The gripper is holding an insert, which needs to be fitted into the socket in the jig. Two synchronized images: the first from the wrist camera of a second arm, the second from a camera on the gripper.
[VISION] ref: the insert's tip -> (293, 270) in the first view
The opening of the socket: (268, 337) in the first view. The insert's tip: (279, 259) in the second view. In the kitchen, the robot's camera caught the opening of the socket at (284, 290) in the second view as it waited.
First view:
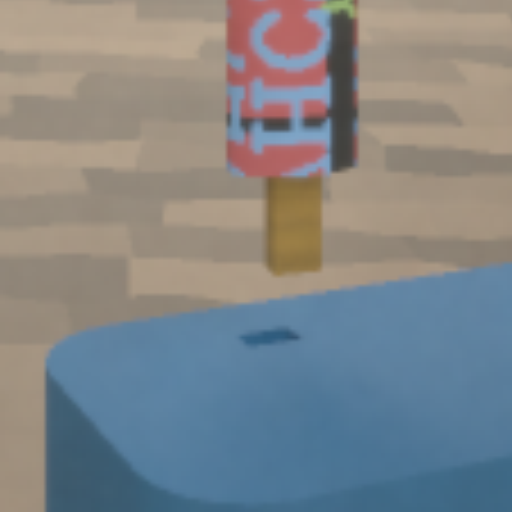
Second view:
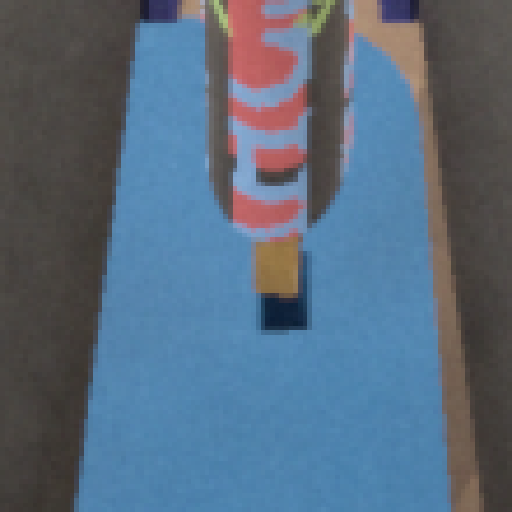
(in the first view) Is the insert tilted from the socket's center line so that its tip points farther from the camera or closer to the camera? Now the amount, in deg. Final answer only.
closer, 2°
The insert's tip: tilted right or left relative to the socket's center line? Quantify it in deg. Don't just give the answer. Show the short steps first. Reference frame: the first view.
Tip at (293, 270)
30 mm back along its center line: (292, 20)
If it were straight, that would be at (296, 21)
The difference has a component of 3.7 px left
At about 8.53 px/mm, that's 3.7 / 8.53 = 0.4 mm
Its tail end leans asin(0.4 / 30) = 1° that way, so its tip points right
So: right, 1°
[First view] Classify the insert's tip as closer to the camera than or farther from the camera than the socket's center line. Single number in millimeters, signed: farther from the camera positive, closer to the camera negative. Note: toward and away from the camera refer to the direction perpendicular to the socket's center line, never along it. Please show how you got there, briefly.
The first view: tip at (293, 270), socket at (268, 337)
The second view: tip at (279, 259), socket at (284, 290)
Let g be the gap along the axis, d the offset away from the first view's camera, and s the offset to the right in the first view
s ≈ 2.8 mm
In the first view it looks 7.8 mm out along the axis: 0.93 g + 0.36 d = 7.8
In the second view it looks -0.2 mm across the axis (right is positive): 0.88 d - 0.48 s = -0.2
Solving: g = 7.9 mm, d = 1.3 mm
So: +1.3
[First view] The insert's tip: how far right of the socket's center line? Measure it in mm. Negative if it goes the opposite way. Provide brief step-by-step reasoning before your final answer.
Tip at (293, 270), socket at (268, 337)
Gap along the axis ≈ 7.8 mm
Pushed straight in, it lands at (292, 333)
Its miss has a component of 23.6 px right
Scale that way ≈ 8.4 px/mm
Offset = 23.6 / 8.4 = 2.8 mm
So: +2.8
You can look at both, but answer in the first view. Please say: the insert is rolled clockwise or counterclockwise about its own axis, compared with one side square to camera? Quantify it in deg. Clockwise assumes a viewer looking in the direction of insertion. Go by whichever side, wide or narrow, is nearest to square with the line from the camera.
Hard to tell from this view: probably between 2° counterclockwise and 45° counterclockwise. A closer look or another angle would help.
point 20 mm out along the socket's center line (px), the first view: (270, 173)
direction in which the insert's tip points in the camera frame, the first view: [0.01, 1.00, 0.08]
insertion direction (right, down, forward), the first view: [-0.01, 0.99, 0.11]
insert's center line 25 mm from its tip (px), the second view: (279, 11)
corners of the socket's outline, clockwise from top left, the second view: (259, 252), (308, 251), (309, 331), (258, 332)
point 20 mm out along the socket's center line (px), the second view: (274, 108)
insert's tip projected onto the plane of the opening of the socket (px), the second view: (282, 327)
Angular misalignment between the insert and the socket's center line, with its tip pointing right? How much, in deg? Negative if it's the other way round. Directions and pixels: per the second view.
-2
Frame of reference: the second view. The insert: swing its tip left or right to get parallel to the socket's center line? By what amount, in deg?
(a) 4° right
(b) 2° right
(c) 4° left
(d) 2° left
b
